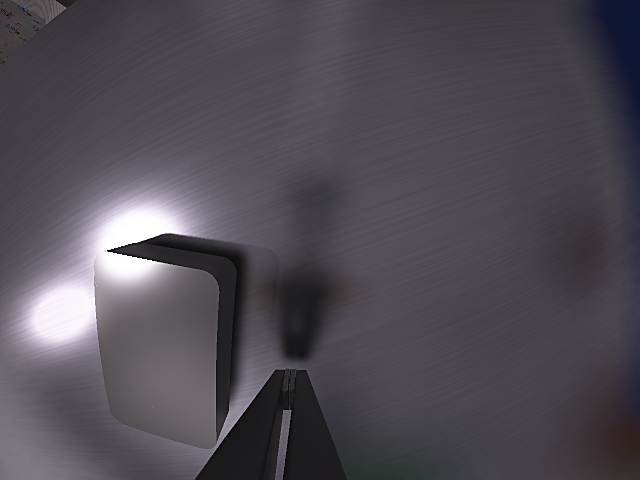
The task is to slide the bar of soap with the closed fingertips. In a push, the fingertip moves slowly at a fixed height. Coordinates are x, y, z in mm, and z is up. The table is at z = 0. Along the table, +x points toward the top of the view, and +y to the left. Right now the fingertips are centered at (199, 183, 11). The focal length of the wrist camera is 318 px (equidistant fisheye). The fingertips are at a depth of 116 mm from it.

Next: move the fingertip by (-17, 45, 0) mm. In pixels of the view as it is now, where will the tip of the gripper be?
(191, 402)

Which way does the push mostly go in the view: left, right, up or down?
left

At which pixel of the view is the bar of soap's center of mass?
(164, 349)

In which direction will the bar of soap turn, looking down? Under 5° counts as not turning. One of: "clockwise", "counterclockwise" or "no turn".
clockwise

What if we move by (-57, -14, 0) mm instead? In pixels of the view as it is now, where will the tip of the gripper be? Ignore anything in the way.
(325, 471)

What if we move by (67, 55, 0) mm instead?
(144, 206)

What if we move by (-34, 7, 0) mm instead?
(277, 438)

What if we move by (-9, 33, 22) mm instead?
(197, 424)
